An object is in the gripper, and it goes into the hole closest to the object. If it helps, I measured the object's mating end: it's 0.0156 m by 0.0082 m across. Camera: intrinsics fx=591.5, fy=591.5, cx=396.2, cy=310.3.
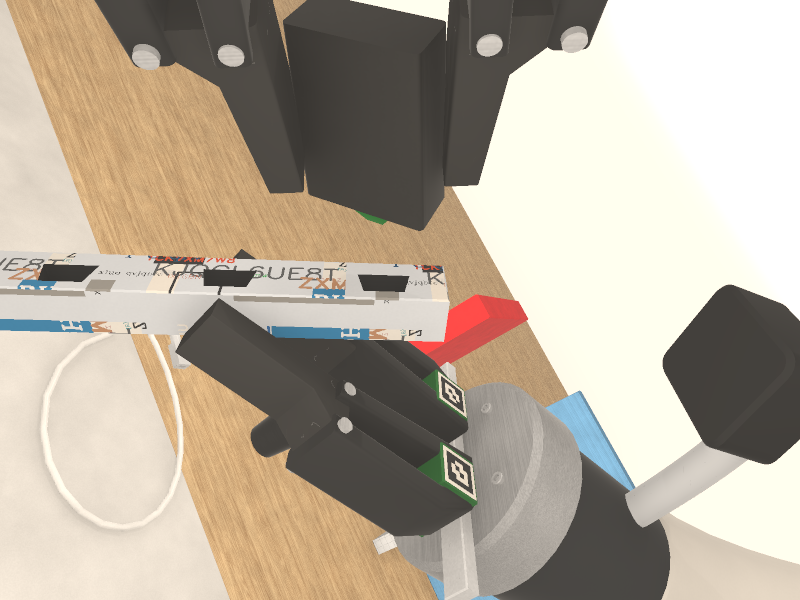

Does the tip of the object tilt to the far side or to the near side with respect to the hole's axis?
Far side
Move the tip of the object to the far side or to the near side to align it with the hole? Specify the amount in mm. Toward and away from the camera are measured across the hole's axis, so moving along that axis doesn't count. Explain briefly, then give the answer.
Tip at (377, 218), hole at (383, 283)
Gap along the axis ≈ 19.2 mm
Pushed straight in, it lands at (374, 273)
Its miss has a component of 9.2 px to the far side
Scale that way ≈ 1.85 px/mm
Offset = 9.2 / 1.85 = 5.0 mm
Answer: 5.0 mm to the near side
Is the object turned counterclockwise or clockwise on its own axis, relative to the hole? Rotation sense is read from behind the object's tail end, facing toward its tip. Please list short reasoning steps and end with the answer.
Across its tip, its midline runs from (367, 215) to (387, 221)
Matched to the hole, that would run from (366, 218) to (388, 218)
So it's rolled about 28° clockwise
Answer: Clockwise
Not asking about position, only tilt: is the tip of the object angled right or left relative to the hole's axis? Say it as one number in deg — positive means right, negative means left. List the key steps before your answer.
Tip at (377, 218)
50 mm back along its center line: (366, 55)
If it were straight, that would be at (386, 33)
The difference has a component of 18.5 px left
At about 4.34 px/mm, that's 18.5 / 4.34 = 4.3 mm
Its tail end leans asin(4.3 / 50) = 5° that way, so its tip points right
Answer: 5
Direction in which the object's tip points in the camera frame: [0.03, 0.60, 0.80]
